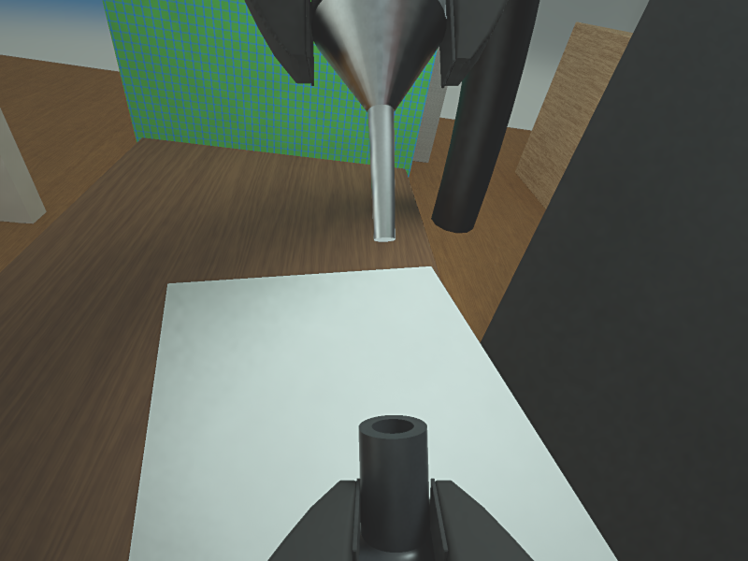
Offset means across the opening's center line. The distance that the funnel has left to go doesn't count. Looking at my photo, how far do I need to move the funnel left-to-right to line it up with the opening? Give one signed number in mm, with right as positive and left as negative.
+0.9 mm
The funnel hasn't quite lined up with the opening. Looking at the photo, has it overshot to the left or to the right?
It has overshot to the left.
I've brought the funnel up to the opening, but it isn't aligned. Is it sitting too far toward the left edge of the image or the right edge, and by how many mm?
The left edge, 0.9 mm
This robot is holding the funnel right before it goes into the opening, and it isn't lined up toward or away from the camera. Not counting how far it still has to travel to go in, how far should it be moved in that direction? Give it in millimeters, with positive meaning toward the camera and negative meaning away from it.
+5.5 mm
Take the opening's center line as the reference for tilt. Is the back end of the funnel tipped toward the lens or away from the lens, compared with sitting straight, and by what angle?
Away from the lens, 3°
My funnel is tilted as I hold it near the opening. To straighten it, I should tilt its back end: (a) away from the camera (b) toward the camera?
b
